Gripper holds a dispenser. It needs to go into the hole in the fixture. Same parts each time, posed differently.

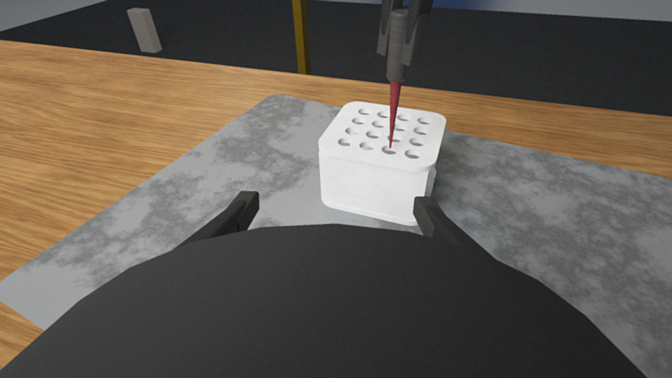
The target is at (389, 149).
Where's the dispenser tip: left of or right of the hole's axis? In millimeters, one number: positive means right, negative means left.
0
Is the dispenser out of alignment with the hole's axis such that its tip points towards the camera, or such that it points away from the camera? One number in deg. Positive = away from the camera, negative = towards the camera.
0
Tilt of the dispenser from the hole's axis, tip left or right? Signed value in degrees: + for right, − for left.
0

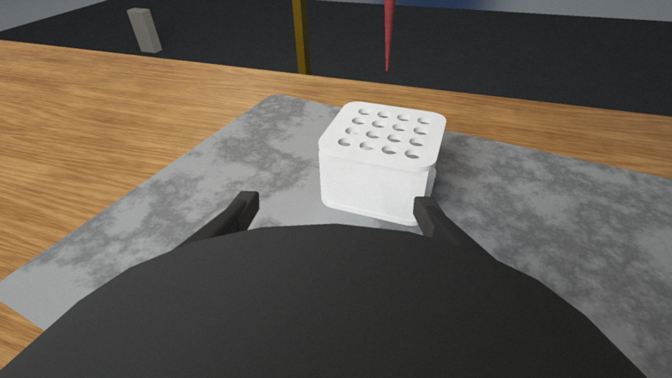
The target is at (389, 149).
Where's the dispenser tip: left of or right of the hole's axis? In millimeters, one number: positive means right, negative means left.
-6
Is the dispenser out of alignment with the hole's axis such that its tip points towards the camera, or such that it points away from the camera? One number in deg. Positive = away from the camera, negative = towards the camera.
1
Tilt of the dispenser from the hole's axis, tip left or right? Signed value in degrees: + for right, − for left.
2

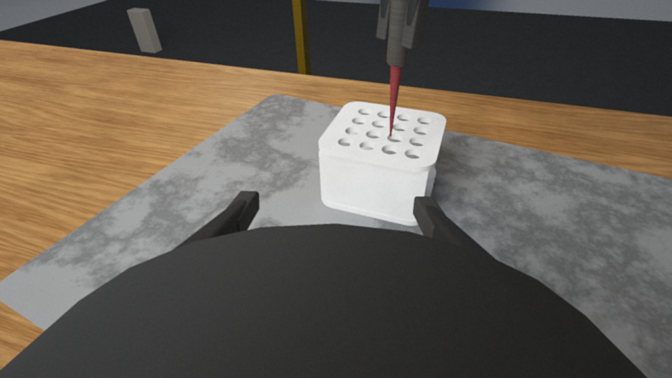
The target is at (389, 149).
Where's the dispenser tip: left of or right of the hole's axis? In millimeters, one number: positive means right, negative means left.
-1
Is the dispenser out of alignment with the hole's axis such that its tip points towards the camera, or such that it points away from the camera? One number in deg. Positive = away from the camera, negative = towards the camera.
0
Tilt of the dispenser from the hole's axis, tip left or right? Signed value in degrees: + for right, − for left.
0
